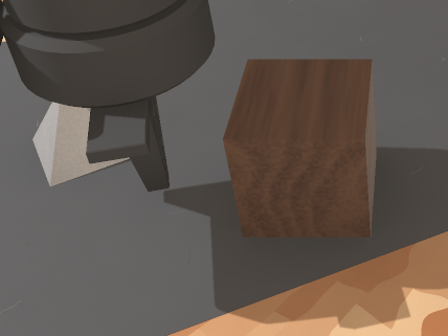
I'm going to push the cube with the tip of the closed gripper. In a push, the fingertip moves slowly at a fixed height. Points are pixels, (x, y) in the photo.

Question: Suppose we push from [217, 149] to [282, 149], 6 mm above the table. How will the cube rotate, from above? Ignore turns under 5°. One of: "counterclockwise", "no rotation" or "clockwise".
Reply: clockwise
